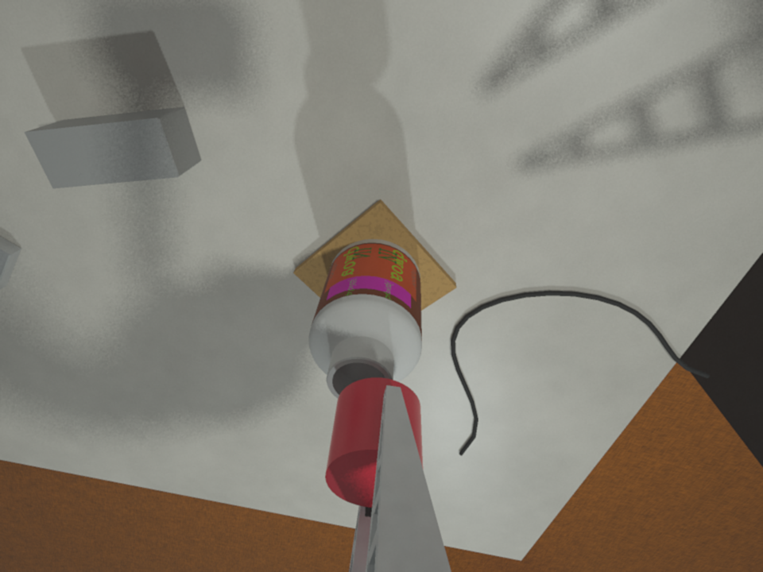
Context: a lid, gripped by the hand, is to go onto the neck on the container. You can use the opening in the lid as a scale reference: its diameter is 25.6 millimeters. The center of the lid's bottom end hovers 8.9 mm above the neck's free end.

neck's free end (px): x=359, y=383
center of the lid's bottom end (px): x=378, y=407
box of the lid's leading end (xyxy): [337, 377, 420, 434]
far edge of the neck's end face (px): x=357, y=406
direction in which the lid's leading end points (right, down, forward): [0.04, -0.55, 0.83]
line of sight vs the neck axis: 44 degrees
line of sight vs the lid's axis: 49 degrees
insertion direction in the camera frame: [0.06, -0.52, 0.85]
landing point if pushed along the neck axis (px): x=380, y=388
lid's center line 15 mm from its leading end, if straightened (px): x=375, y=443

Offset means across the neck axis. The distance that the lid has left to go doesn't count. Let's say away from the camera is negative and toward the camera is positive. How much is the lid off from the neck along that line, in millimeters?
-1.1 mm

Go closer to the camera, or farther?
Closer.

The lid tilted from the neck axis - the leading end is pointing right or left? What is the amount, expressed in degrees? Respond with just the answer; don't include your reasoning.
1 degree left

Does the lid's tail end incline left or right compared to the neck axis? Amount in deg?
1 degree right
